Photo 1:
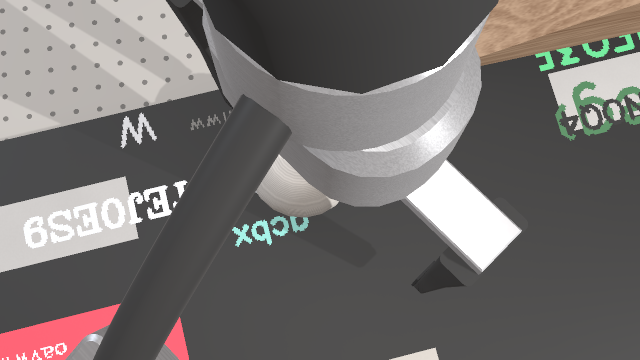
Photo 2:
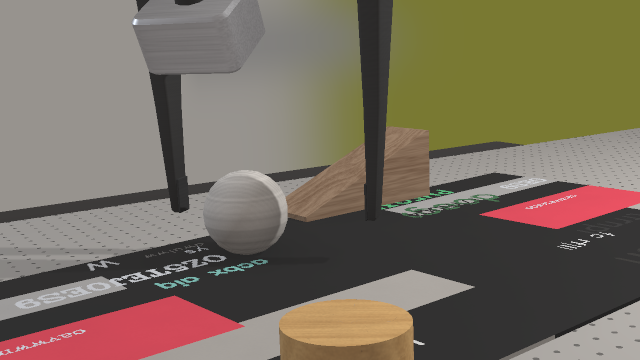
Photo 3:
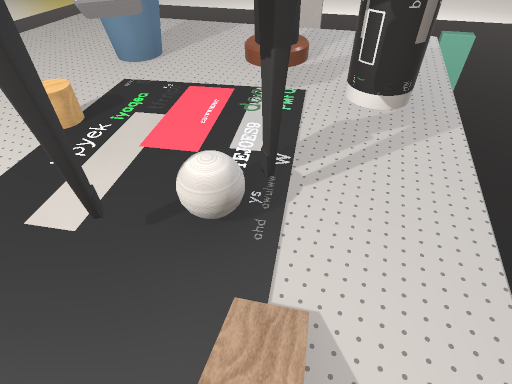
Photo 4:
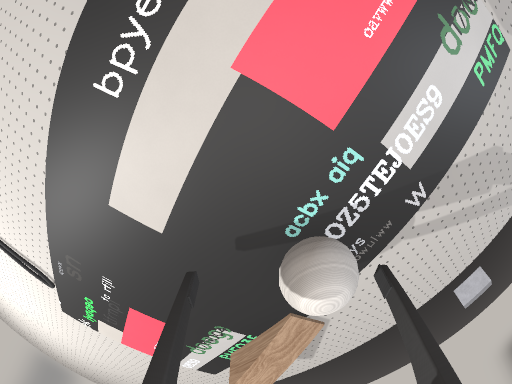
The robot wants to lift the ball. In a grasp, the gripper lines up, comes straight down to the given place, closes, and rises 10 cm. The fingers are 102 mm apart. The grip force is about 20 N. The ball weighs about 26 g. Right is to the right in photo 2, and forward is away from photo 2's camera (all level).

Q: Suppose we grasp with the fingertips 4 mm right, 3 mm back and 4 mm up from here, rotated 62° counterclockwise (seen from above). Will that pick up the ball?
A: No.
